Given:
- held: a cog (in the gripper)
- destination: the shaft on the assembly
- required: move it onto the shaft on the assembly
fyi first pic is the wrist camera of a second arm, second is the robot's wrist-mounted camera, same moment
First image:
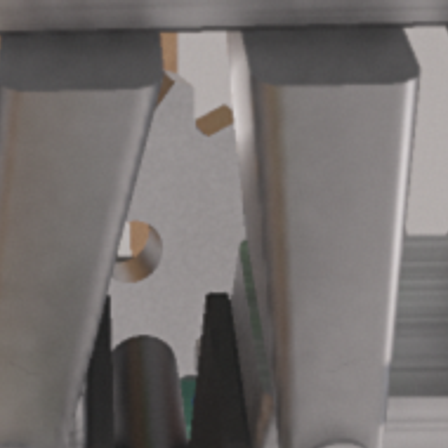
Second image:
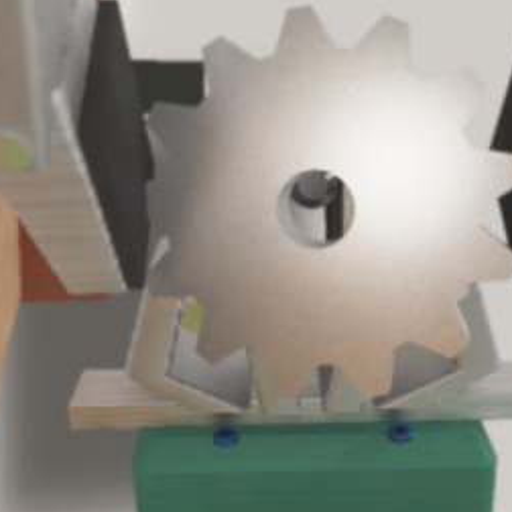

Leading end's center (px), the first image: [132, 252]
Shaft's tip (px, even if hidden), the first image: [141, 359]
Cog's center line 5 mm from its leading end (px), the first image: [124, 239]
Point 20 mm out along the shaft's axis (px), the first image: [134, 282]
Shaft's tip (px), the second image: [313, 184]
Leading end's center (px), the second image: [325, 204]
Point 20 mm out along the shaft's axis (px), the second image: [320, 196]
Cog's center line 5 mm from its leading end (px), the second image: [319, 207]
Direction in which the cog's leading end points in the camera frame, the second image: [0.23, -0.11, 0.97]
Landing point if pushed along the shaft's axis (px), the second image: [312, 184]
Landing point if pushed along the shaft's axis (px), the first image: [141, 359]
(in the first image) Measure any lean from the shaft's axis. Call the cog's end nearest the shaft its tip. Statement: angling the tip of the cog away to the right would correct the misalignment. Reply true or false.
false
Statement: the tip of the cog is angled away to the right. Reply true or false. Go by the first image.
true
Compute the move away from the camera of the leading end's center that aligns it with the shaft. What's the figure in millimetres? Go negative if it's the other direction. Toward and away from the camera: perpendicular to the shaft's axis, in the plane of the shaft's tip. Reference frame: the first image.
0.0
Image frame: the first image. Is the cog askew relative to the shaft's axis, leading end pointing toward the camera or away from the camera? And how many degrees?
1 degree toward
